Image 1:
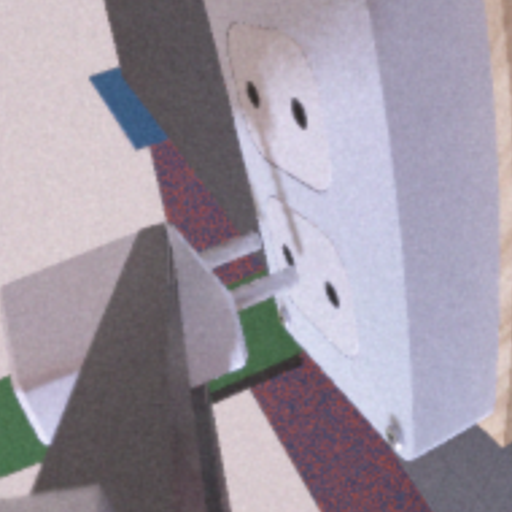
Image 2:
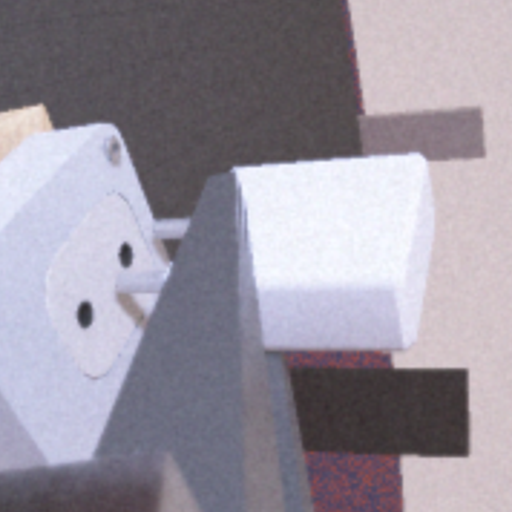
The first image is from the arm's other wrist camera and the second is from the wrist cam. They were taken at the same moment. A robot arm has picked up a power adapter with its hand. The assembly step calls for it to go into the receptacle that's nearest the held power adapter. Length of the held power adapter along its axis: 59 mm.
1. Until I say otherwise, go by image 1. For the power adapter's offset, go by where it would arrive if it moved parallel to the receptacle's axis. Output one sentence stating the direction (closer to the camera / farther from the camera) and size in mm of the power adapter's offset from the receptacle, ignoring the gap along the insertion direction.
The power adapter is 8.5 mm farther from the camera.
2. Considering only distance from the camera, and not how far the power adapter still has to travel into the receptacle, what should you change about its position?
Move it closer to the camera
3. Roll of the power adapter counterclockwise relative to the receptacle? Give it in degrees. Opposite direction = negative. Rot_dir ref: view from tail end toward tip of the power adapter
-1
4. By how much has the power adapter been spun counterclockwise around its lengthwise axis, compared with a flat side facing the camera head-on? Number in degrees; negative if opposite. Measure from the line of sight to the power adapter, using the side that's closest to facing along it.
-32
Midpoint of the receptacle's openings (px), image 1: (308, 274)
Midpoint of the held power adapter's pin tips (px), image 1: (276, 256)
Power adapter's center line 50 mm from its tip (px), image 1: (59, 345)
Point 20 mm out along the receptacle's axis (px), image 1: (220, 311)
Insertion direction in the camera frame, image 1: [0.92, -0.37, 0.13]
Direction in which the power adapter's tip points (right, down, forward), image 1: [0.92, -0.37, 0.13]
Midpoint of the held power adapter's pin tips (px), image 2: (138, 254)
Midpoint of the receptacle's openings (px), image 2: (106, 283)
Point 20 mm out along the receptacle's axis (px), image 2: (193, 282)
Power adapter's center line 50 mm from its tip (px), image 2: (371, 246)
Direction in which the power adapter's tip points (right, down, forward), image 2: [-0.92, 0.04, 0.39]
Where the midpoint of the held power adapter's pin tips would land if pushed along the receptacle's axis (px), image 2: (129, 255)
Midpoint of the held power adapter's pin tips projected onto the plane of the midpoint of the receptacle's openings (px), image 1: (285, 252)
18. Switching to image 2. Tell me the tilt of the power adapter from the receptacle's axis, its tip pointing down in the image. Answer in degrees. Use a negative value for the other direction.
0
